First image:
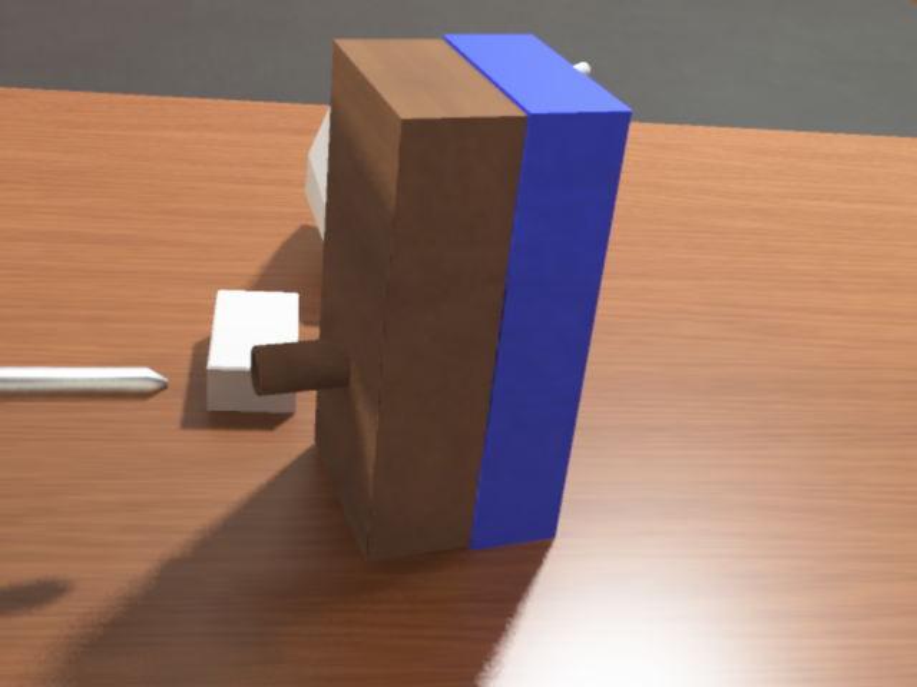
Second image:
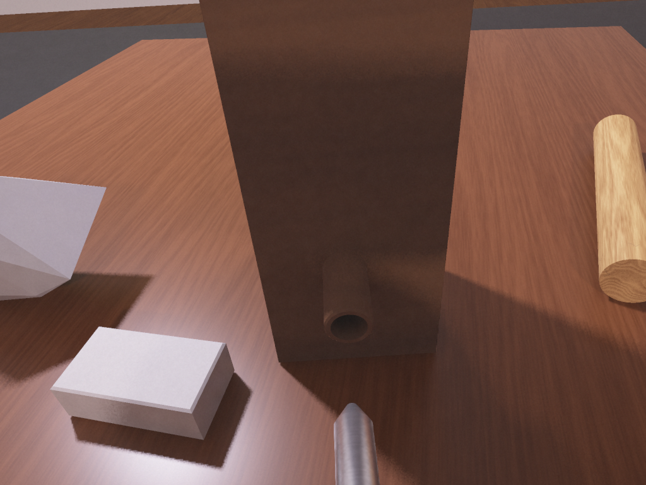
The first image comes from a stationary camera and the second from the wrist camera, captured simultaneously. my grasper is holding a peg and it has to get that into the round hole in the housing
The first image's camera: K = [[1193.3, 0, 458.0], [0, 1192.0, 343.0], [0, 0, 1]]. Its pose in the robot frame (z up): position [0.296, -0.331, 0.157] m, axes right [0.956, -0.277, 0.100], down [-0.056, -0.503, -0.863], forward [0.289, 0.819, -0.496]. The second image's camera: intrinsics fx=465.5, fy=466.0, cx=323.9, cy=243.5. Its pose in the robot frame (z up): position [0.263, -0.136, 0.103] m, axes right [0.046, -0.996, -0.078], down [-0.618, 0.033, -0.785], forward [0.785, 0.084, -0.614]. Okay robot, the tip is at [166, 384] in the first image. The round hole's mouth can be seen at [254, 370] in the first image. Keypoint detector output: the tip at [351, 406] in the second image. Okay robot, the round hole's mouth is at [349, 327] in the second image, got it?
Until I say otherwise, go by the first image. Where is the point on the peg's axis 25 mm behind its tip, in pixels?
[27, 384]
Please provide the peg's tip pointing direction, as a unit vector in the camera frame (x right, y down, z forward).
[0.92, 0.01, 0.40]
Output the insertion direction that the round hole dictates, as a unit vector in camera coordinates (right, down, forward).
[0.94, -0.09, 0.34]
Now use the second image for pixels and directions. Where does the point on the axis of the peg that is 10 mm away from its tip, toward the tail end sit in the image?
[355, 459]
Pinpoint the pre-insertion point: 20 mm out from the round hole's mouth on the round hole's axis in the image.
[356, 419]
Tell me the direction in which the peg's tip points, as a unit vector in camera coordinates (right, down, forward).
[-0.01, -0.52, 0.85]
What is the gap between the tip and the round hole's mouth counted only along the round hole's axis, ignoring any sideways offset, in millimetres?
17 mm
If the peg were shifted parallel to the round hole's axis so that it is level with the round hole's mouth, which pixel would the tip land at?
[346, 332]
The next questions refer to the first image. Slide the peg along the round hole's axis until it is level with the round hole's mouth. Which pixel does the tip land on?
[253, 375]
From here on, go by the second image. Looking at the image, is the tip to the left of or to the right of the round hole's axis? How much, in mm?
Left, 1 mm
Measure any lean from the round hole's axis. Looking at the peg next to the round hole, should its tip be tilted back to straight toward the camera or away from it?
Its tip should be tilted back toward the camera.
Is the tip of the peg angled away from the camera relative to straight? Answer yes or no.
yes
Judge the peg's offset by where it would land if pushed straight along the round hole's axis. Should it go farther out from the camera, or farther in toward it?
Farther in toward the camera, 1 mm.
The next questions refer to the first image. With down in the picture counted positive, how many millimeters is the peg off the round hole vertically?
1 mm
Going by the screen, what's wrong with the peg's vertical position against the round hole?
It's low
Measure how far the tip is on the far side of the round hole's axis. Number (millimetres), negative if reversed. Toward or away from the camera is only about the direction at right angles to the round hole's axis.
1
